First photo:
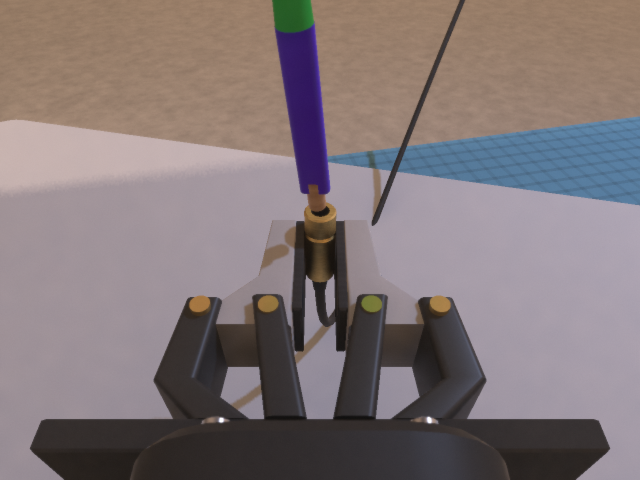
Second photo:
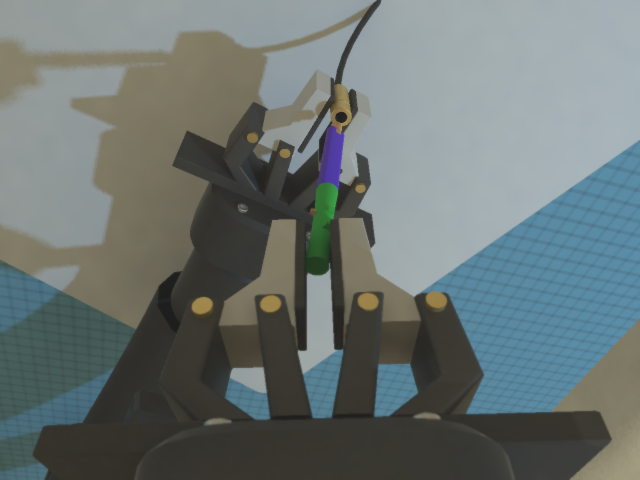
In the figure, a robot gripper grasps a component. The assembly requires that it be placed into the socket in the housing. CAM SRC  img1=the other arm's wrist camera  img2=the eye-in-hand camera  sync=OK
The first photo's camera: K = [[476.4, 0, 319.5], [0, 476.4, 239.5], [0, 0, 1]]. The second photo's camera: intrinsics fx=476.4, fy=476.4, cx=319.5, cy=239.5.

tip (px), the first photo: (317, 205)
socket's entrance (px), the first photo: (320, 210)
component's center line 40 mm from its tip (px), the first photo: (297, 47)
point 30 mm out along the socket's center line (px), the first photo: (321, 101)
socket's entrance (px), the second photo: (341, 117)
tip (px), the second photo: (336, 126)
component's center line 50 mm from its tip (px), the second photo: (325, 202)
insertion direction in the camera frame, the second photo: [-0.02, -0.65, 0.76]
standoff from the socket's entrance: 3.8 mm
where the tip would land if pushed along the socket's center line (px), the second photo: (336, 122)
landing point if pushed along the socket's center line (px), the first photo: (317, 217)
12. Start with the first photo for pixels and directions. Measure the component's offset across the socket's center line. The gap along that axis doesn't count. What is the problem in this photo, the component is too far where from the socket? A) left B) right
A
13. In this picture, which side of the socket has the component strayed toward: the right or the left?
It has strayed toward the left.
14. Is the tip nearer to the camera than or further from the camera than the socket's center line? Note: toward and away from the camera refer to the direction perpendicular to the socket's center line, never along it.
nearer
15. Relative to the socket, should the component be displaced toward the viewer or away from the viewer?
Away from the viewer
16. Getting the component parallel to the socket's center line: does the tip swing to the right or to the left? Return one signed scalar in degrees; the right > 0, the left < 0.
-5
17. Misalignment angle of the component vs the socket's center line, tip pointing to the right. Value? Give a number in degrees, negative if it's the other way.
+5
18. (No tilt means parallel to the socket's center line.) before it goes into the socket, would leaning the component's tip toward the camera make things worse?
no
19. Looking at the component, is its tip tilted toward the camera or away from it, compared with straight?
away
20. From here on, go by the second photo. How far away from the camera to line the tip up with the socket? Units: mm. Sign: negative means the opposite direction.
-1.7
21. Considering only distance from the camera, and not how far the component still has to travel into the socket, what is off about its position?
It is too far from the camera
